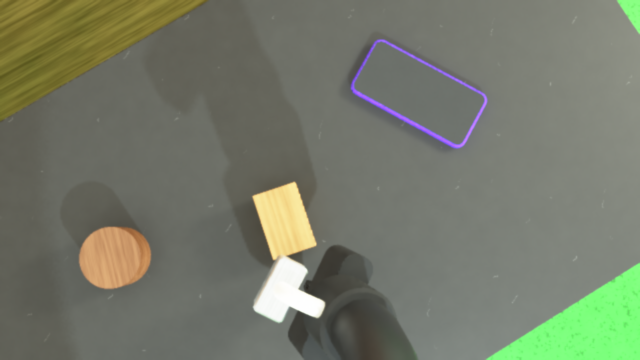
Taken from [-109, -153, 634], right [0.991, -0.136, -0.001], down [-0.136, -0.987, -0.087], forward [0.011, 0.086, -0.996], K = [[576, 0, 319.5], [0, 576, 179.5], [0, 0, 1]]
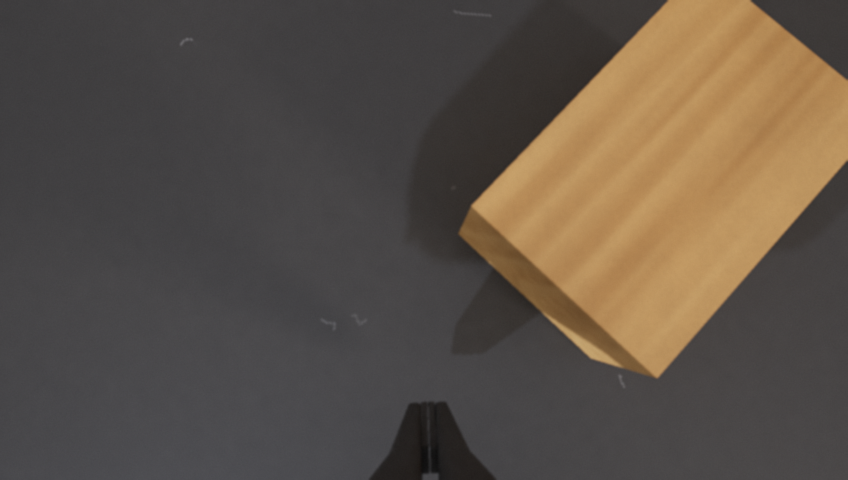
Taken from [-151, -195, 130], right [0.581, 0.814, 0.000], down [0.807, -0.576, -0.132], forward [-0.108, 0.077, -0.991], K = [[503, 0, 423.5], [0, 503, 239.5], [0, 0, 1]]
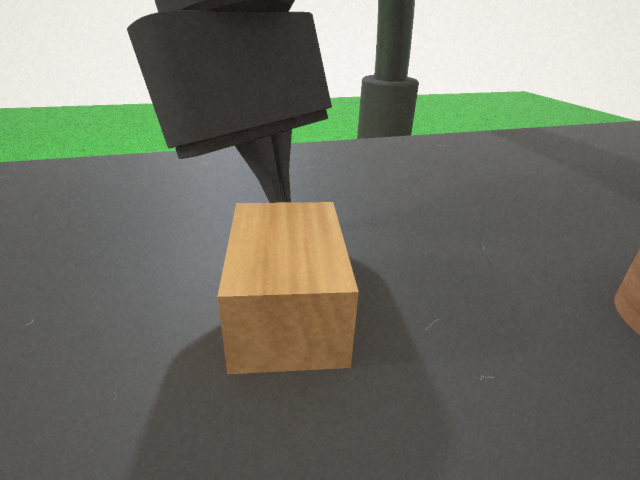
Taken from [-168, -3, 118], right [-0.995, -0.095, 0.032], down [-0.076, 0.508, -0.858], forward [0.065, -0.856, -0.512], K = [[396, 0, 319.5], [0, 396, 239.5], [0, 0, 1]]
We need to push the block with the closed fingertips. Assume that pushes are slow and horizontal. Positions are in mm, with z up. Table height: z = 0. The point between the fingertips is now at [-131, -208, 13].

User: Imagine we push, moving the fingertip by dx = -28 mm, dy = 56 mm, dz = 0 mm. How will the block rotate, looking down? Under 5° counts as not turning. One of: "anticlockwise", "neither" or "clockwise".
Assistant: clockwise

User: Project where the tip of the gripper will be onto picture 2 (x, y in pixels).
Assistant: [549, 176]
